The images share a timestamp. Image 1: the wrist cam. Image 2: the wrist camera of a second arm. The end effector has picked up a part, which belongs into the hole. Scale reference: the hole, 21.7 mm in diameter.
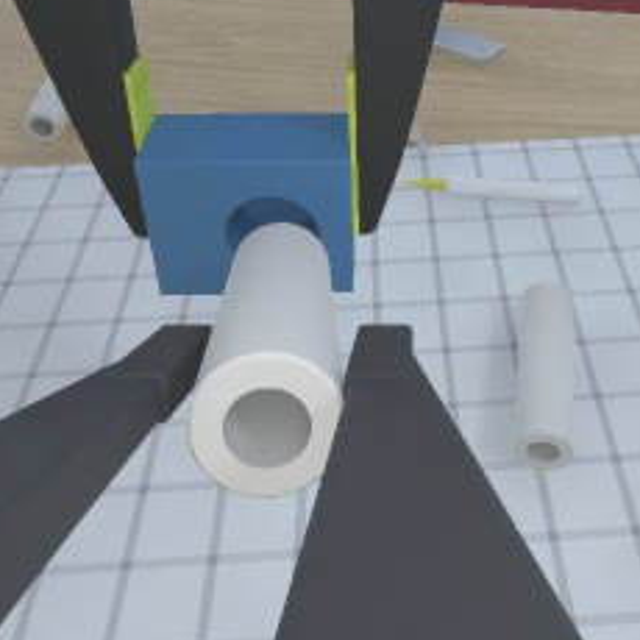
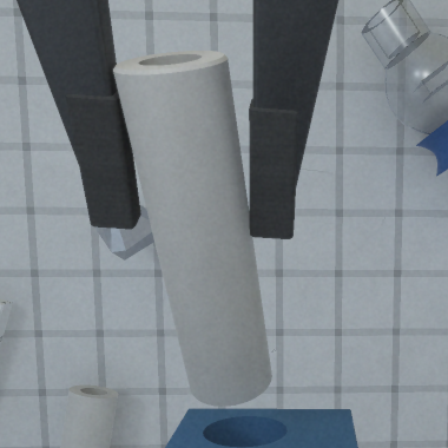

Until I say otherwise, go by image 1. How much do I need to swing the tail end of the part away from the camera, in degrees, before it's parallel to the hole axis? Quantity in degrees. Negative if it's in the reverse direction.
21.8
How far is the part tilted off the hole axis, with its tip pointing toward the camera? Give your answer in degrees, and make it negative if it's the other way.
-21.8
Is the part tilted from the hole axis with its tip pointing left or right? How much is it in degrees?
0.5° left
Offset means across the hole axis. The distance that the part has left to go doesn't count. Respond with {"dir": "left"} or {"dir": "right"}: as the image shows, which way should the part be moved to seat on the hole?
{"dir": "left"}
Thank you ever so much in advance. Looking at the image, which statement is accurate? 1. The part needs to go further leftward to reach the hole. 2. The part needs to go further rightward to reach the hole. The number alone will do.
1
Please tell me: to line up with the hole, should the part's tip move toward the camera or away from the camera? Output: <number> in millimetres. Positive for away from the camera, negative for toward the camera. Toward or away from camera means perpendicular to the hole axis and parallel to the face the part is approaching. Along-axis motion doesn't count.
1.5
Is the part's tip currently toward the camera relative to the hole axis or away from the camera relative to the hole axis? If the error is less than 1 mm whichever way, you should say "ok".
Toward
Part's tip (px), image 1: (281, 269)
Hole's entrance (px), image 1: (272, 235)
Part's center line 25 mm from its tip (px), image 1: (278, 306)
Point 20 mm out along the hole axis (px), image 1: (263, 290)
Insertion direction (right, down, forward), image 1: [-0.06, -0.56, 0.82]
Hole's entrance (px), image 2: (245, 430)
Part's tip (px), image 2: (231, 379)
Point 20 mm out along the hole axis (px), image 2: (244, 355)
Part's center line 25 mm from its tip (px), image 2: (214, 293)
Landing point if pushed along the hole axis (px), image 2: (232, 431)
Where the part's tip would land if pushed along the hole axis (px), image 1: (286, 232)
